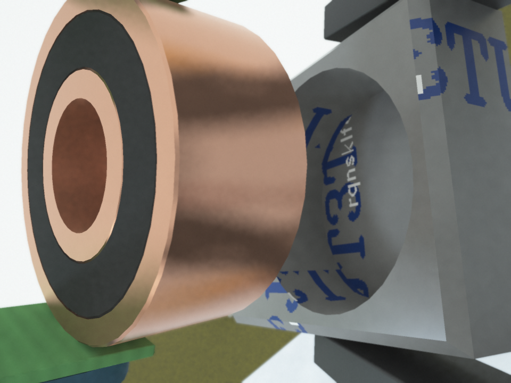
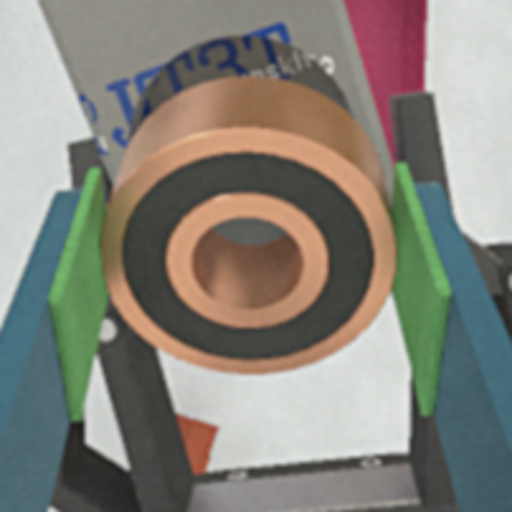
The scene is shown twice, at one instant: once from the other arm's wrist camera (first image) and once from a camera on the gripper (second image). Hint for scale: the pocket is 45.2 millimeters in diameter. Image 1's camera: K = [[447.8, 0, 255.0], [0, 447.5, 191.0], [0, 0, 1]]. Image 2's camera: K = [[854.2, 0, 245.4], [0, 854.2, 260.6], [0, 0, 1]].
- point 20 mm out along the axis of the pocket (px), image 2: [239, 179]
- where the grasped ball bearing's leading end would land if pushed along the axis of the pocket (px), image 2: [253, 167]
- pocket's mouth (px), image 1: [317, 190]
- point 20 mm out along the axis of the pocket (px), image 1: [220, 183]
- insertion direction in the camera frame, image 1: [0.87, 0.06, 0.48]
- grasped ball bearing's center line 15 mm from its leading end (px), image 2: [248, 252]
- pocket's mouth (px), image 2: [242, 154]
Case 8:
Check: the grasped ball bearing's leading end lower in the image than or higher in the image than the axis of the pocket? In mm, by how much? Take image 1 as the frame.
higher, 1.8 mm
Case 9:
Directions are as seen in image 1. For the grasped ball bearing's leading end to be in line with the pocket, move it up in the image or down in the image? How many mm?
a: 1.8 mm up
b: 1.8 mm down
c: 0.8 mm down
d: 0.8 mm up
b
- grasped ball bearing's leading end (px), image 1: [194, 170]
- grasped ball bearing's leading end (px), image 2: [251, 202]
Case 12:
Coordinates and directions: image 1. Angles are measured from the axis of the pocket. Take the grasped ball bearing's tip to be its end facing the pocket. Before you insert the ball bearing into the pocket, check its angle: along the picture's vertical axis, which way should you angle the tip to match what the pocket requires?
Down
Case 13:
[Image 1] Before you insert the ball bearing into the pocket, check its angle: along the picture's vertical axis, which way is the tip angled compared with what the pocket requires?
Up
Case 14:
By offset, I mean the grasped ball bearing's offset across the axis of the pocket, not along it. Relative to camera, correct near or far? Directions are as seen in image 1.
Far
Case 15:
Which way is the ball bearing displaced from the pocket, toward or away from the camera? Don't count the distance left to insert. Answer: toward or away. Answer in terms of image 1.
toward
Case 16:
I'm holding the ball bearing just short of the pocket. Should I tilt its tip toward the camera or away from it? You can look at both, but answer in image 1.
Toward the camera.
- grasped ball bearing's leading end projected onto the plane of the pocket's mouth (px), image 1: [327, 181]
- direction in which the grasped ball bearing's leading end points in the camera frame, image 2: [0.04, -0.57, 0.82]
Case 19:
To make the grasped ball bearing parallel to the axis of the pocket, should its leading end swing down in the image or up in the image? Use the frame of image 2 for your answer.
down
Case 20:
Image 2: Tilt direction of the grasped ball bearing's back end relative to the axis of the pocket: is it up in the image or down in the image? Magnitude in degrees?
down, 15°
